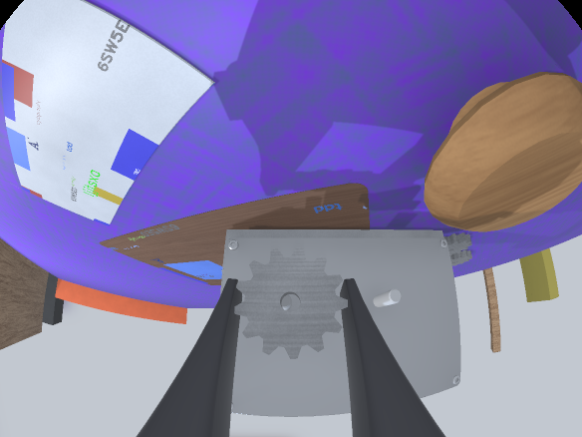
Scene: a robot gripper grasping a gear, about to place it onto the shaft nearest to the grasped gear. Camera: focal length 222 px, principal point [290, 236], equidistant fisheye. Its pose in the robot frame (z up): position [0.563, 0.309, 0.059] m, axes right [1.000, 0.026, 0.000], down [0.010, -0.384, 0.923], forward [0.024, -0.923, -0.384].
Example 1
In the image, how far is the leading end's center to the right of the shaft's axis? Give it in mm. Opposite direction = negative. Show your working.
Leading end at [290, 303], shaft at [283, 300]
Gap along the axis ≈ 9.5 mm
Pushed straight on, it lands at [290, 305]
Its miss has a component of 7.6 px right
Scale that way ≈ 2.0 px/mm
Offset = 7.6 / 2.0 = 3.8 mm
So: +3.8

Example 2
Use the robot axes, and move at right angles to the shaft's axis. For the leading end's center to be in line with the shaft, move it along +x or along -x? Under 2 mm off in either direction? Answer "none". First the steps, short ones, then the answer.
Move right ≈ -3.8 mm, along [1.00, 0.03, 0.00]
Move toward the bottom of the picture ≈ -2.4 mm, along [0.00, 0.00, 1.00]
x: -3.8 × 1.0 + -2.4 × 0.0 = -3.8 mm
So: -x

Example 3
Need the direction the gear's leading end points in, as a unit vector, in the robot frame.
[0.06, -1.00, -0.01]

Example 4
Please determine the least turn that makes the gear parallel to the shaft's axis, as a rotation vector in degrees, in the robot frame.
[0, 0, -2]

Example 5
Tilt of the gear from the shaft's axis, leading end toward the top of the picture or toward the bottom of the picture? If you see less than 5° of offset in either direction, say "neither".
neither

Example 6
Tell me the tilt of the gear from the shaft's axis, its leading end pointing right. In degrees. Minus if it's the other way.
+2

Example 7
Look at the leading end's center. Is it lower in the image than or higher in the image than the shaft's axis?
Lower

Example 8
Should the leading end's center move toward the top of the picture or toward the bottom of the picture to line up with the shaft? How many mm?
Up, 2.4 mm

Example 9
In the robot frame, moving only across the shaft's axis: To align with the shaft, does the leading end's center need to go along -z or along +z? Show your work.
Move right ≈ -3.8 mm, along [1.00, 0.03, 0.00]
Move toward the bottom of the picture ≈ -2.4 mm, along [0.00, 0.00, 1.00]
z: -3.8 × 0.0 + -2.4 × 1.0 = -2.4 mm
So: -z

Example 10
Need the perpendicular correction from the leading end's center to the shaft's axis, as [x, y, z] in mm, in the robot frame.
[-3.8, -0.1, -2.4]
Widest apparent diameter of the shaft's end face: 13 px
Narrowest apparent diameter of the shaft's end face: 13 px
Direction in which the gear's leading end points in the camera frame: [0.03, 0.38, 0.93]
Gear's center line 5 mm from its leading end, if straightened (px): [290, 302]
